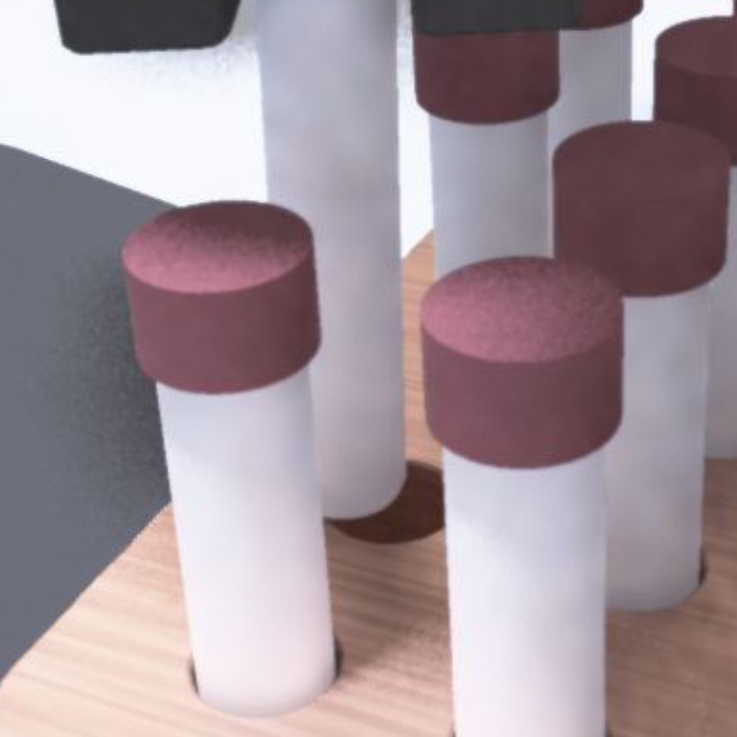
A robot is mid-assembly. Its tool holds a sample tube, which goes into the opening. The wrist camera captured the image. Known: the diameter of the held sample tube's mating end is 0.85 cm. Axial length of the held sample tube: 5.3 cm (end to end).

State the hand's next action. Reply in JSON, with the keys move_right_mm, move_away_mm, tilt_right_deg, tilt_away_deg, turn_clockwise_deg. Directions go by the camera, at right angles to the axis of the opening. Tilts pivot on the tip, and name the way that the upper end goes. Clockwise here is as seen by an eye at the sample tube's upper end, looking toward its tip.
{"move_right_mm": 3.2, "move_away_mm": -1.8, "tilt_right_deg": -2, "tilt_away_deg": 0, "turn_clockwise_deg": 0}
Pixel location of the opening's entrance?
[392, 500]
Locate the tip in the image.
[345, 484]
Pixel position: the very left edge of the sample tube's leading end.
[290, 487]
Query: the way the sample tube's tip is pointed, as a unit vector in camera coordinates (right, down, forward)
[0.00, 0.87, 0.49]
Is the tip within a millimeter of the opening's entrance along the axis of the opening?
Yes
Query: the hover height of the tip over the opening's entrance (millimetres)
0.3
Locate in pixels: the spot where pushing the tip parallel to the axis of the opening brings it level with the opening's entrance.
[345, 487]
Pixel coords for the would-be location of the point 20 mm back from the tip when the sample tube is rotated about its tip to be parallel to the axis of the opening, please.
[325, 234]
